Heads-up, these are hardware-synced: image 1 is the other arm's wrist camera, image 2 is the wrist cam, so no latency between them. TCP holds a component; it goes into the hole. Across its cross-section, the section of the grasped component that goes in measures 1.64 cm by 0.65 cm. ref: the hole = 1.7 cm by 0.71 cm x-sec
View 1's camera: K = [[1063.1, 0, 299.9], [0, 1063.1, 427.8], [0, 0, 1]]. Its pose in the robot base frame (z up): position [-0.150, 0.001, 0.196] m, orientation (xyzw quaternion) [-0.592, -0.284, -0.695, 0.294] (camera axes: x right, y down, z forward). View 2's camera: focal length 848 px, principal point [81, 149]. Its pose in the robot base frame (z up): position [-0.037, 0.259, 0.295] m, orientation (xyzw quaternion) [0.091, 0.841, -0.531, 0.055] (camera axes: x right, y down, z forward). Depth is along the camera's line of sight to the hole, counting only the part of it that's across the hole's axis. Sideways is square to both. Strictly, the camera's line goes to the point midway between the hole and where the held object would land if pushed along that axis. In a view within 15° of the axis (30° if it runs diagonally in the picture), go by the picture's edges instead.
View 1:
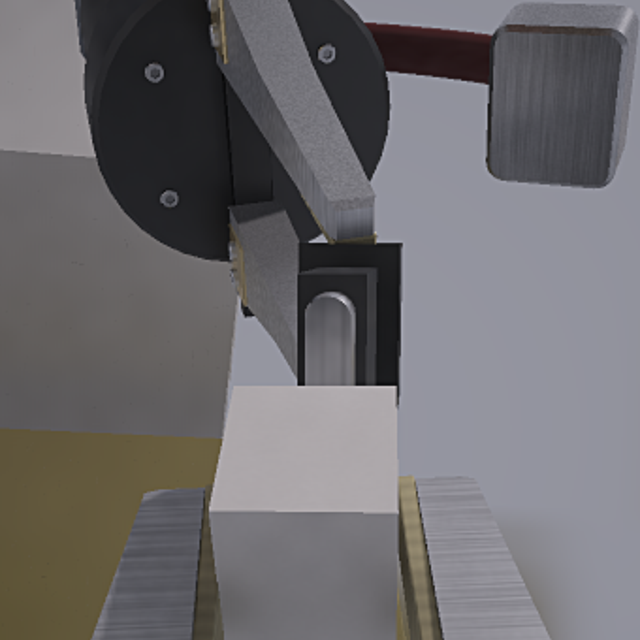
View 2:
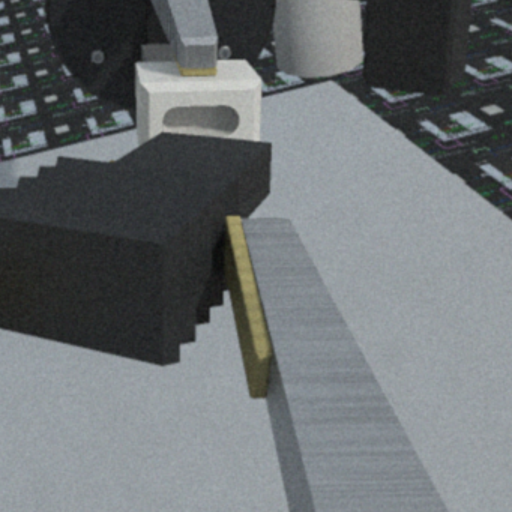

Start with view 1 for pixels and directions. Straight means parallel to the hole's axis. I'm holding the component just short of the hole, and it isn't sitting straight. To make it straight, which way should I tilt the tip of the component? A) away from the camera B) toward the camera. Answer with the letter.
A

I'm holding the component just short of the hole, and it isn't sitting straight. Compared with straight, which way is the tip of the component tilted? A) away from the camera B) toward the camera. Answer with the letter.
B

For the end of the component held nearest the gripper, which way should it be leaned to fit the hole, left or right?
left

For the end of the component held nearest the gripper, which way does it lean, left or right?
right

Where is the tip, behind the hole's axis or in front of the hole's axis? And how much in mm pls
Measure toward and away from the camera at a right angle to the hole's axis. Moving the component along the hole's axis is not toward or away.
in front, 2.1 mm
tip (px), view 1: [328, 354]
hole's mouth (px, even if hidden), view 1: [321, 470]
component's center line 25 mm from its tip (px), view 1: [341, 338]
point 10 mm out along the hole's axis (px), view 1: [325, 421]
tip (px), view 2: [225, 153]
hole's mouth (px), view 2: [200, 121]
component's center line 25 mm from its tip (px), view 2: [180, 190]
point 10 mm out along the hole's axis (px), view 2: [206, 134]
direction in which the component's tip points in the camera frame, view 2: [0.45, -0.25, 0.86]
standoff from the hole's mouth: 22.3 mm
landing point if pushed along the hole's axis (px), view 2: [210, 121]
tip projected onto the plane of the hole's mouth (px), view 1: [320, 456]

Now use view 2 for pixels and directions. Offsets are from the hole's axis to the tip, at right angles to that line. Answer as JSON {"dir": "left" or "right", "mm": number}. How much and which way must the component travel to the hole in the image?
{"dir": "left", "mm": 1.9}

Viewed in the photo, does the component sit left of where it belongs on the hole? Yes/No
No
